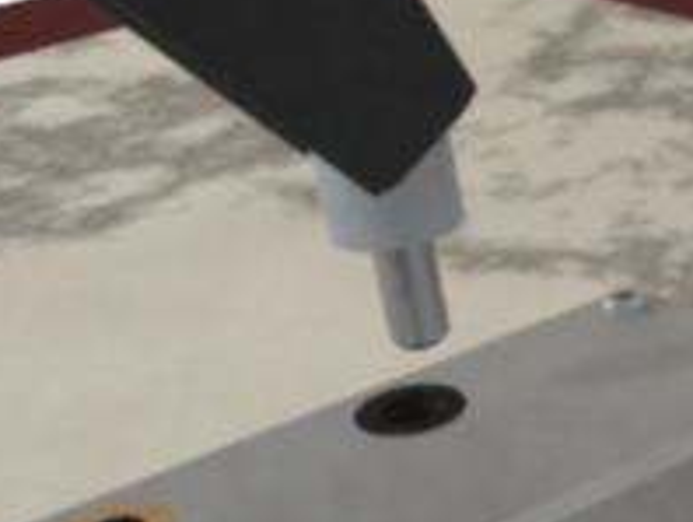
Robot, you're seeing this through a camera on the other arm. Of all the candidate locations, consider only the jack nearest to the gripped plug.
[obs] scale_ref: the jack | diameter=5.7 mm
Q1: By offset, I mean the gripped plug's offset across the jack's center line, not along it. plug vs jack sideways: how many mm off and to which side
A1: 2 mm, right
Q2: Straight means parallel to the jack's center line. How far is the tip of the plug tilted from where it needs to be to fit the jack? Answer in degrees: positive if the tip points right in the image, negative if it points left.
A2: +2°
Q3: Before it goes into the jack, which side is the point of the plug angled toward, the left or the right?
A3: It's angled toward the right.
